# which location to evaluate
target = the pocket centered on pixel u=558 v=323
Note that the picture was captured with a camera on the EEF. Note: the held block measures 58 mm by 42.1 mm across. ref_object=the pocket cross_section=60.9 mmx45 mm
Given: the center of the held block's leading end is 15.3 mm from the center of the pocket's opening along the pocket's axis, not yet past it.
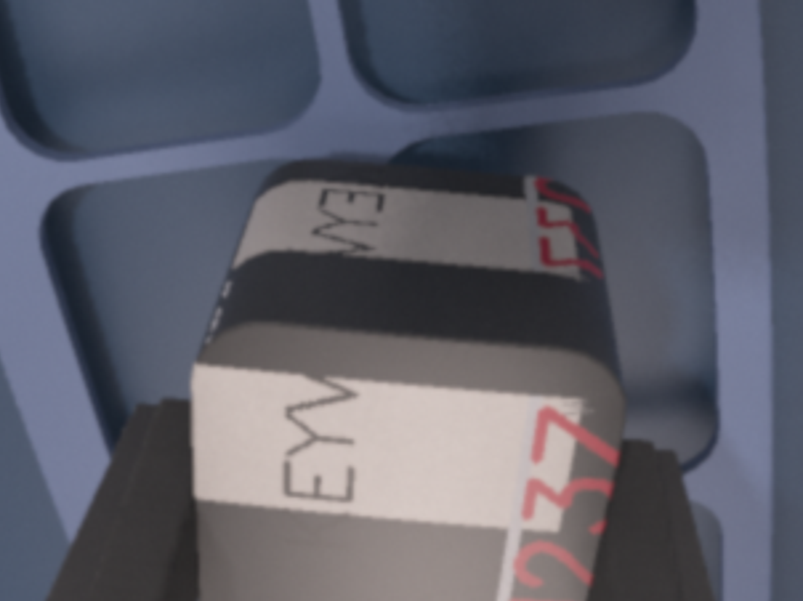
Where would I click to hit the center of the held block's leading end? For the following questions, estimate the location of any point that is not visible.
(411, 370)
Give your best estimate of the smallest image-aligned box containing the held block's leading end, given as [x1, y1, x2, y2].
[249, 151, 605, 550]
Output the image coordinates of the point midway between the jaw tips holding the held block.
(402, 474)
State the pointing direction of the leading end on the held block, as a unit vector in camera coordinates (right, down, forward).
[0.06, -0.46, 0.89]
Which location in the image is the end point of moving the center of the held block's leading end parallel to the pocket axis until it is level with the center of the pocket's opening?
(415, 310)
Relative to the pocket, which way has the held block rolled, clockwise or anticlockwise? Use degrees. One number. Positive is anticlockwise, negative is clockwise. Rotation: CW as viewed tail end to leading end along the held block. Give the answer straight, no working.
-13
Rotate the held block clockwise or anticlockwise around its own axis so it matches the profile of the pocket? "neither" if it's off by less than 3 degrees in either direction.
anticlockwise
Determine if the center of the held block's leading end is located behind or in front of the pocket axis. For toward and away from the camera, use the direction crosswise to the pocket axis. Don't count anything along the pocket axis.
in front
